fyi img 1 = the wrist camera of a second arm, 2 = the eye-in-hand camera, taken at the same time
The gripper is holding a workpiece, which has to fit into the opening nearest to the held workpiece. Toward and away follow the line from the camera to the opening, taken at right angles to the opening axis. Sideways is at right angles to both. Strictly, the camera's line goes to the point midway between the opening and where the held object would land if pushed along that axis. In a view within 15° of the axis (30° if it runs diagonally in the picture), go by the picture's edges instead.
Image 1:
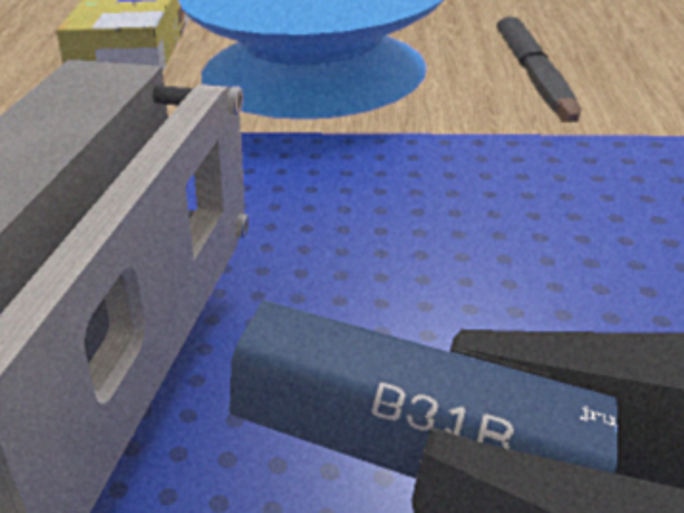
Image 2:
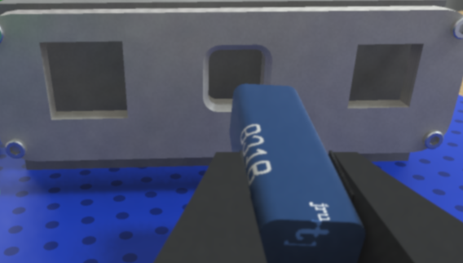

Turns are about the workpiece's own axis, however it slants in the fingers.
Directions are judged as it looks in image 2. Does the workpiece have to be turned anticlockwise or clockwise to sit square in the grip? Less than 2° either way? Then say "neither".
anticlockwise
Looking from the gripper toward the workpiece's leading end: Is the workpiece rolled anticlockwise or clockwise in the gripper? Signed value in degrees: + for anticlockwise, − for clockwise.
-3
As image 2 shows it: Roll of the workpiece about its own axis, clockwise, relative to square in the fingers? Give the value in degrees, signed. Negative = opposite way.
3
